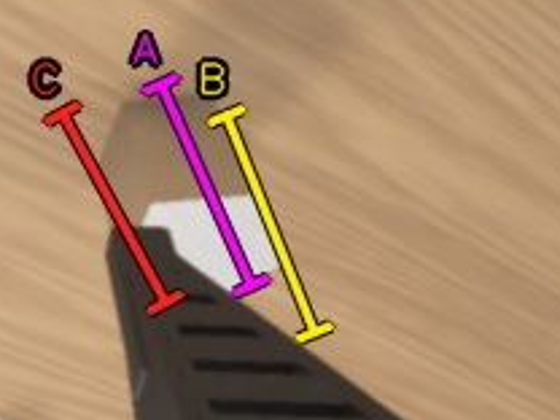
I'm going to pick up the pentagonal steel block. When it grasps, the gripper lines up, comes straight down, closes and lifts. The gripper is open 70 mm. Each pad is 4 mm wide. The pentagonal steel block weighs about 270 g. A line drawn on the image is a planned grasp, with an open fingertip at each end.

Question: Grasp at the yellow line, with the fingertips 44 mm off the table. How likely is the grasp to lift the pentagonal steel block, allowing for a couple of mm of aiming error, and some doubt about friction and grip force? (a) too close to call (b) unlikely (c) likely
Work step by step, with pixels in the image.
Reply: Open fingertips: (226, 115) and (314, 332)
Way in: clear.
Between the pads: nothing. They close 5 mm short of it.
Answer: b
